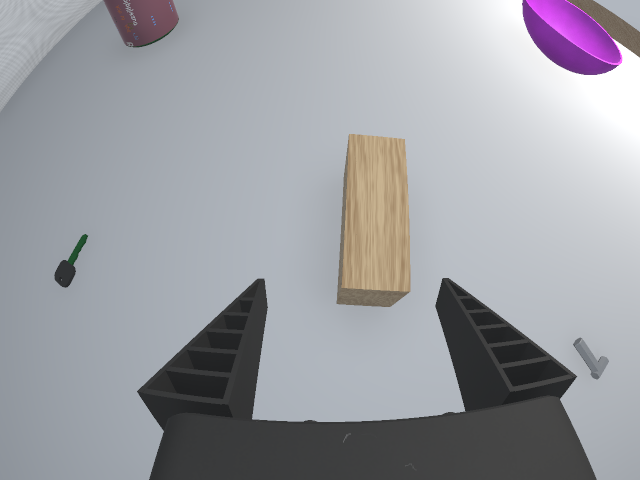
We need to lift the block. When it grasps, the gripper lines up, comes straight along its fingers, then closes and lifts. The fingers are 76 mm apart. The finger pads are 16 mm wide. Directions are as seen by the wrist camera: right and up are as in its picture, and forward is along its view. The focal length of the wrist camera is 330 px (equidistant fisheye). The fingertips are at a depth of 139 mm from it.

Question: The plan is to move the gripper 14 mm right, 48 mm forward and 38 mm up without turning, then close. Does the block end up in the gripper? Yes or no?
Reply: Yes

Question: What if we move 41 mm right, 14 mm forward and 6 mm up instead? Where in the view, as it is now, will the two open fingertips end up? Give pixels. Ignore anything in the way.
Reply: (357, 276) and (500, 274)

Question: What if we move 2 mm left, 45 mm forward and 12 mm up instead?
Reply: (275, 259) and (409, 259)
